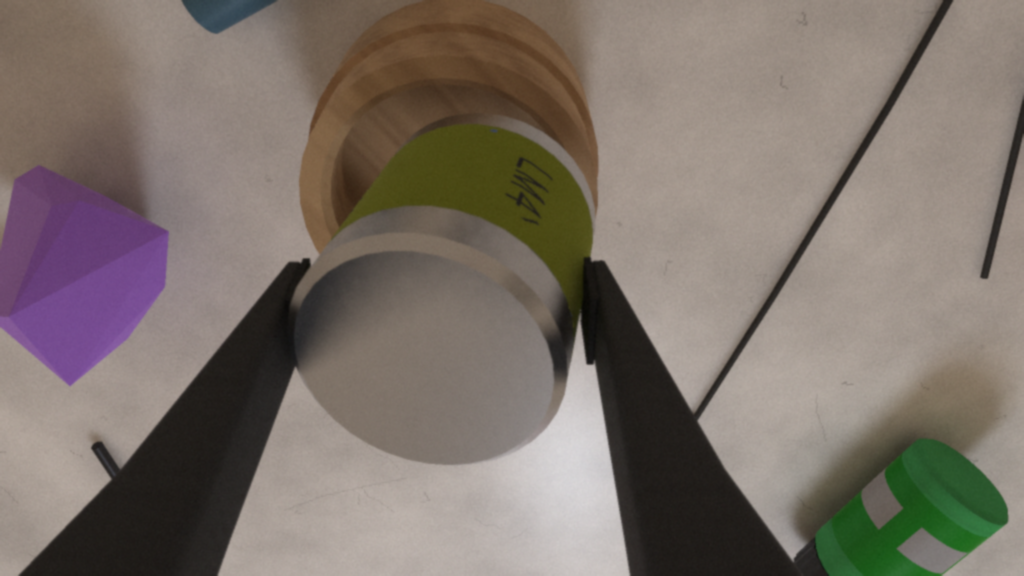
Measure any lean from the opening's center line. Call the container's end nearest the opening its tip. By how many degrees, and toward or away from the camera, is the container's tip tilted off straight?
2 degrees, toward the camera.
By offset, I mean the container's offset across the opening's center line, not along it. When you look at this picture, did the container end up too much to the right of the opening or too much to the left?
right
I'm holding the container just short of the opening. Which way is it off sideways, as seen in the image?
Right.
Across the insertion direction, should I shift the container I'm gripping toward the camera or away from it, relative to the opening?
I should shift it away from the camera.
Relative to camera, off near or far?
Near
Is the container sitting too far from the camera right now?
No
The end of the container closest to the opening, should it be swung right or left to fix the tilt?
It should be swung left.
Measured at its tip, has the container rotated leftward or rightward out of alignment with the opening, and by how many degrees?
Rightward, 10°
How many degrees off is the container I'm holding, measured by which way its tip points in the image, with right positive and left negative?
10°
